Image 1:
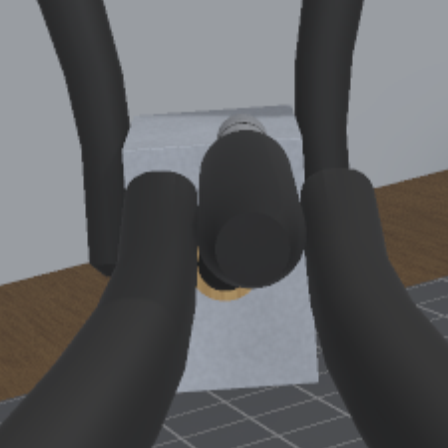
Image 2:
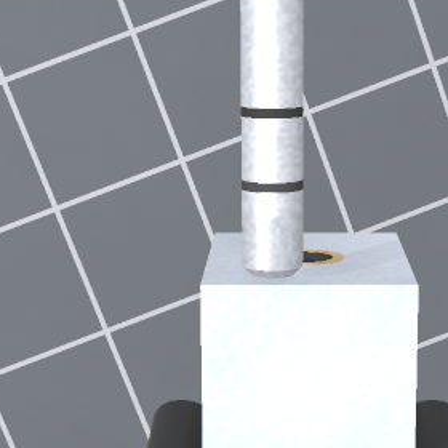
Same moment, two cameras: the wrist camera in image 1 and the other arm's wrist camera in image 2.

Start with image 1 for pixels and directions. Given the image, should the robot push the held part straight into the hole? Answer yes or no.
No. Shift the held part 2.1 mm left and 16.5 mm toward the bottom of the picture. Then guide it straight in.
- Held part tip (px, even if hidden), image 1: (242, 137)
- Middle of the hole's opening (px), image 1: (224, 264)
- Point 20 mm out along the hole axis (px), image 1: (225, 299)
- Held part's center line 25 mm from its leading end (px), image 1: (245, 168)
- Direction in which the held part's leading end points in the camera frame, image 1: [0.00, -0.10, 1.00]
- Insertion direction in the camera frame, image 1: [0.00, -0.10, 1.00]
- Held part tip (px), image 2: (272, 273)
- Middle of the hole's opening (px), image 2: (302, 257)
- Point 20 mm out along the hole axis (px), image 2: (303, 82)
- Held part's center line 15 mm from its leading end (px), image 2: (272, 130)
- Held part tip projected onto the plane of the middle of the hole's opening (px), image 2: (272, 286)
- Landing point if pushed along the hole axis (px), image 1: (241, 136)
